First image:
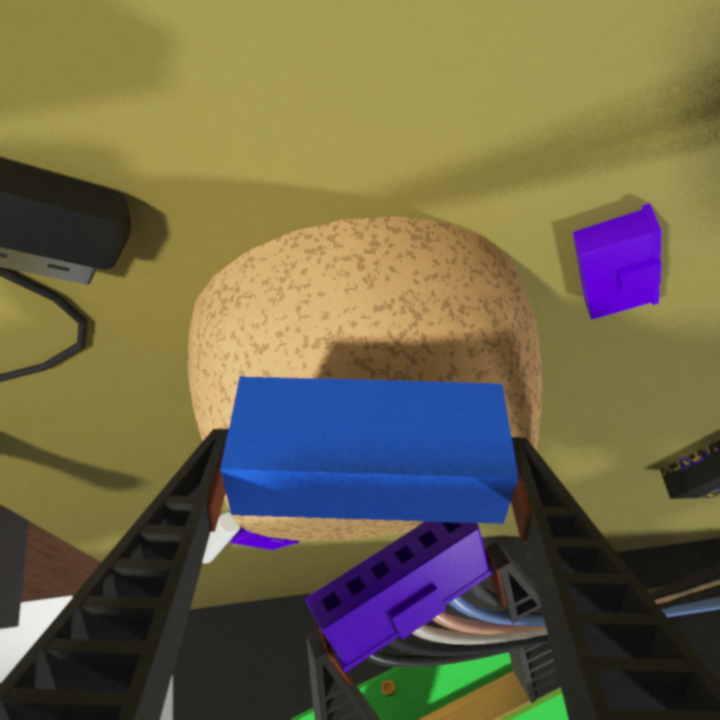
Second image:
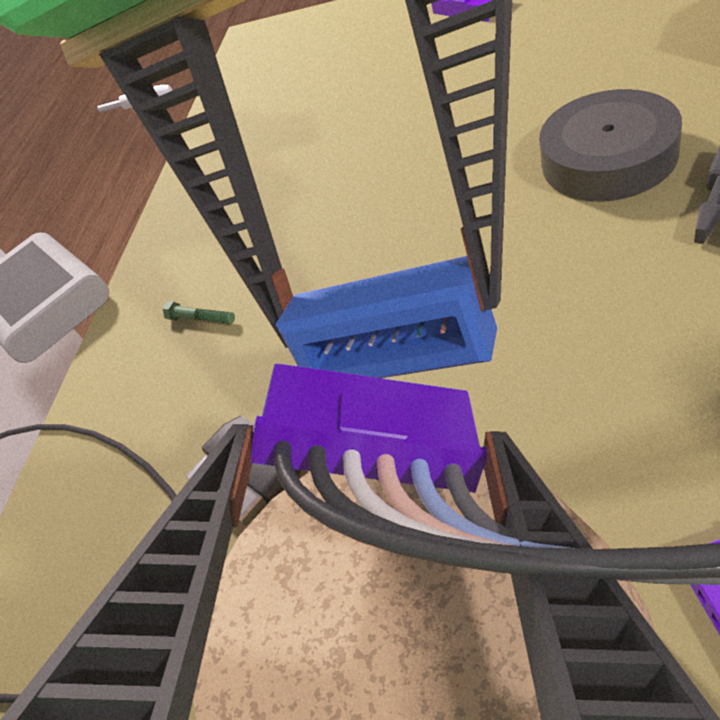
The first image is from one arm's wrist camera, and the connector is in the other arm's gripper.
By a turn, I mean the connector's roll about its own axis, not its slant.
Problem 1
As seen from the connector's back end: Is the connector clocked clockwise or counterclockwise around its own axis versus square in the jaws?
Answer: clockwise
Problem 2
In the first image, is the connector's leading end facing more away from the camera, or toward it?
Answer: toward
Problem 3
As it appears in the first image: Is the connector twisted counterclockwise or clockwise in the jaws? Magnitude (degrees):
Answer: counterclockwise, 8 degrees
